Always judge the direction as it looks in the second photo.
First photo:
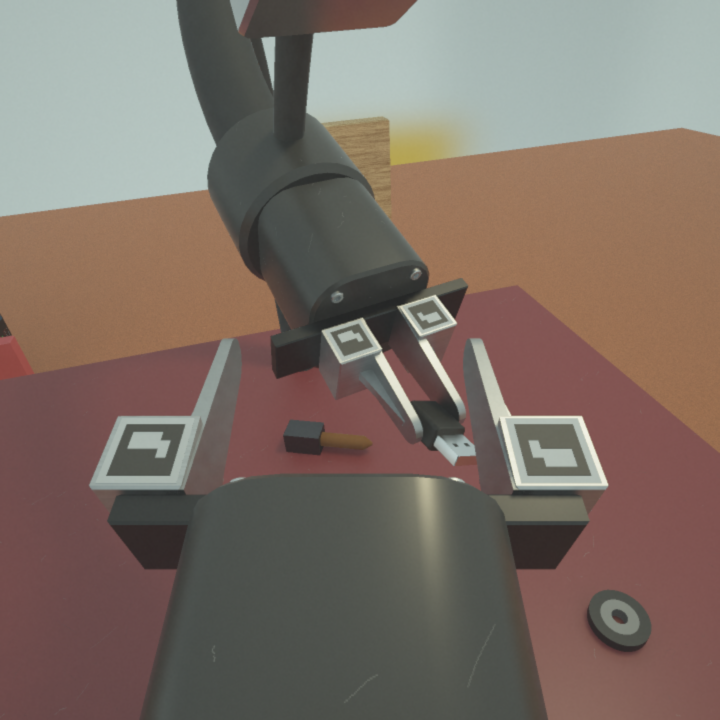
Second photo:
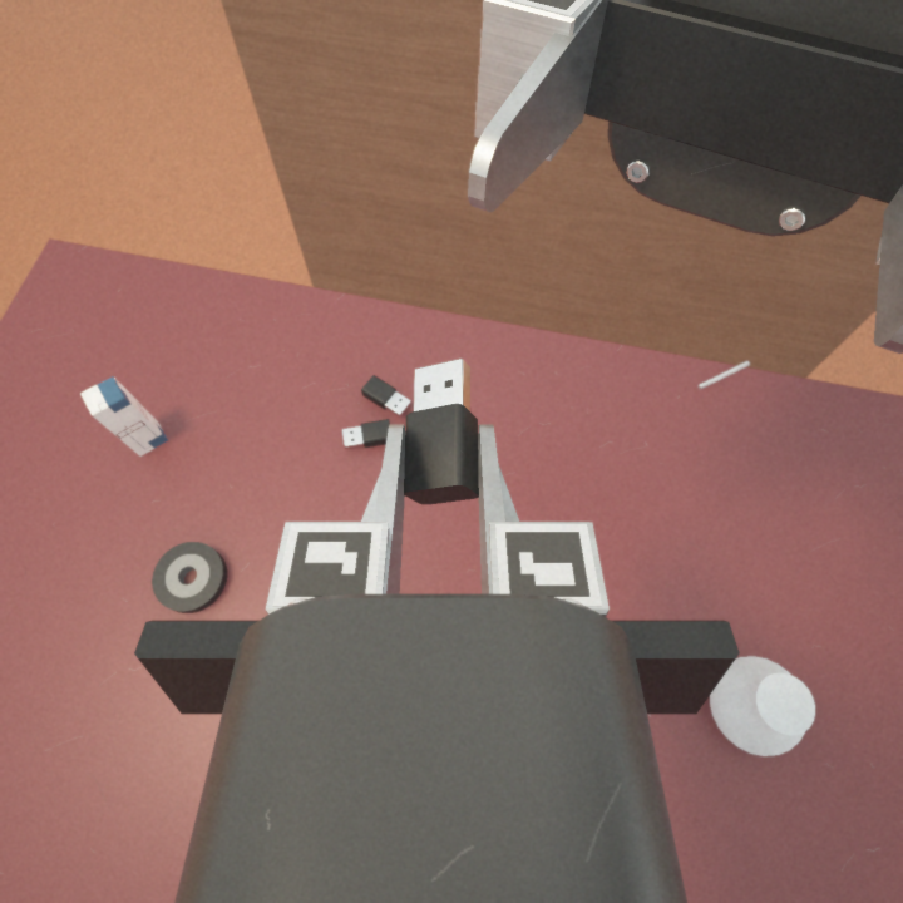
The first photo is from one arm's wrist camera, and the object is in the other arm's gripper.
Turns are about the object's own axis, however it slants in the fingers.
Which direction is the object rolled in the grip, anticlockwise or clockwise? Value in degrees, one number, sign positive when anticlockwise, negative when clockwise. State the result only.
24.6
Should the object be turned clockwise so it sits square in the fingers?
Yes
